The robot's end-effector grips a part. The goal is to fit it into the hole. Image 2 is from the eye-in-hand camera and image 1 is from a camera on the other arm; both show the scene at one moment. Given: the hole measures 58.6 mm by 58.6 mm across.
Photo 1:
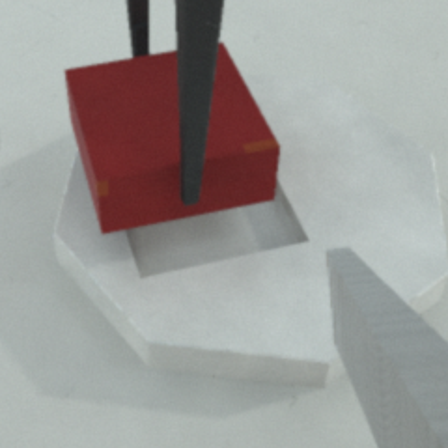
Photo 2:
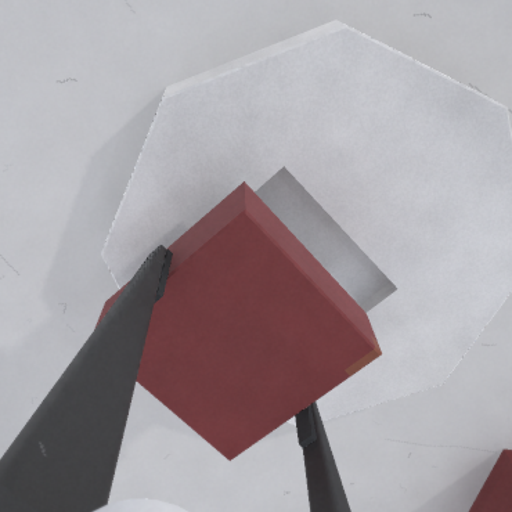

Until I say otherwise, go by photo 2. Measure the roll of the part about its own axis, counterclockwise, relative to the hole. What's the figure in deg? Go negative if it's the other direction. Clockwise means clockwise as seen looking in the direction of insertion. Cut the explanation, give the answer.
-1
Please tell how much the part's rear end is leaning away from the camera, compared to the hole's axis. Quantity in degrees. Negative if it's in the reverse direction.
-2
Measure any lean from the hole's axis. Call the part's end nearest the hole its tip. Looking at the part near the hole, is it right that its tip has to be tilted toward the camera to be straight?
Yes
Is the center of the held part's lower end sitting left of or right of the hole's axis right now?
Left
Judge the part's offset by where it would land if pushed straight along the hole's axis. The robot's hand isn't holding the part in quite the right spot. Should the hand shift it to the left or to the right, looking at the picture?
It should shift it to the right.
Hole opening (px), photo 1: [199, 196]
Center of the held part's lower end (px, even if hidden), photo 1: [166, 159]
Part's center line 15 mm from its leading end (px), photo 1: [165, 127]
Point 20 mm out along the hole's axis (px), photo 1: [201, 156]
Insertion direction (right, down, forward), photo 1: [0.04, 0.69, 0.73]
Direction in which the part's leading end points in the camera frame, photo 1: [0.06, 0.72, 0.69]
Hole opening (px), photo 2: [275, 286]
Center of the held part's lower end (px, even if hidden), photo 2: [236, 306]
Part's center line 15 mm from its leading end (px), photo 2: [236, 330]
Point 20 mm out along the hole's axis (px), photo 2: [280, 318]
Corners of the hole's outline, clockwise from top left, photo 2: [149, 284], [283, 166], [398, 288], [267, 387]
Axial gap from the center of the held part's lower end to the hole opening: 12.3 mm
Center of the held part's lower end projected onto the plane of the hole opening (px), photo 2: [235, 287]
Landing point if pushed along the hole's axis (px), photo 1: [166, 183]
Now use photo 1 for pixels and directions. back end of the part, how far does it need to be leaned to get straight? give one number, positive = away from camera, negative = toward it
-2°
